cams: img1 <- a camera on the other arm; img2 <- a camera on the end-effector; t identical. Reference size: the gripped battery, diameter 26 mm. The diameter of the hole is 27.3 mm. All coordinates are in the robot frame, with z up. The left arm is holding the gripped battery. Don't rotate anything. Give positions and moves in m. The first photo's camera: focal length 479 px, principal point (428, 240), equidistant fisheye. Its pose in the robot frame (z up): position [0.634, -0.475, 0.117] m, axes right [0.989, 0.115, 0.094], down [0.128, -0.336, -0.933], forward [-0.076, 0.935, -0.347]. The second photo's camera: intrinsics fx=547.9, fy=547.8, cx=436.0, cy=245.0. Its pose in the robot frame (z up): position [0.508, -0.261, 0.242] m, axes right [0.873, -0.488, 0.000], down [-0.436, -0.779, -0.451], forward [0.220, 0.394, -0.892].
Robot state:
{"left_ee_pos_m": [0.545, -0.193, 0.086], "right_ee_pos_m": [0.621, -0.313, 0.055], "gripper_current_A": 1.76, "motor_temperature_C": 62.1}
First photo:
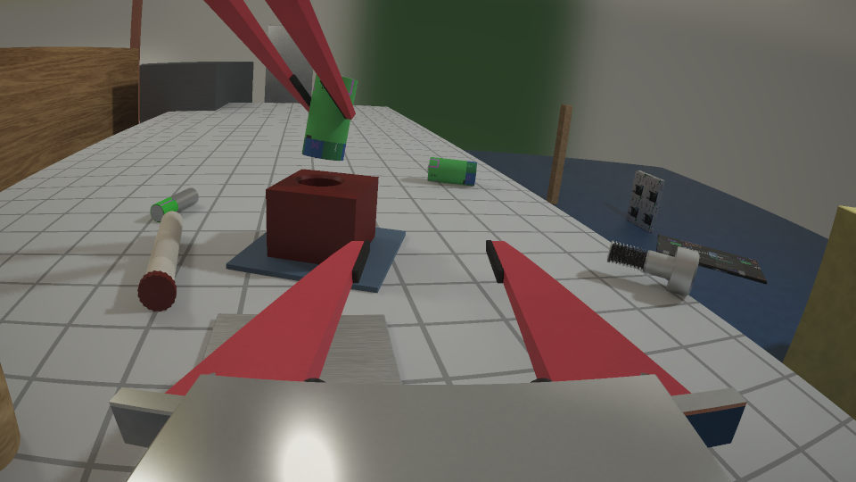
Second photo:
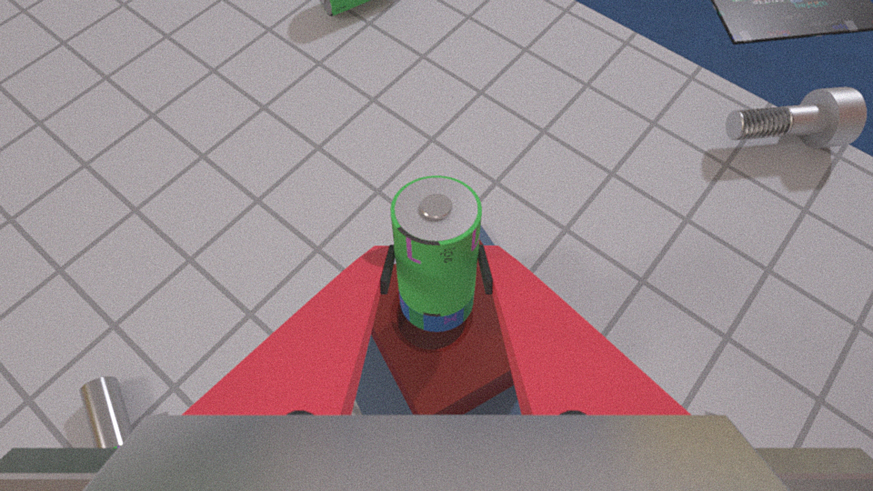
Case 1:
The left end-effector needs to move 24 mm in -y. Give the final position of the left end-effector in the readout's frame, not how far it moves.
[0.545, -0.217, 0.086]
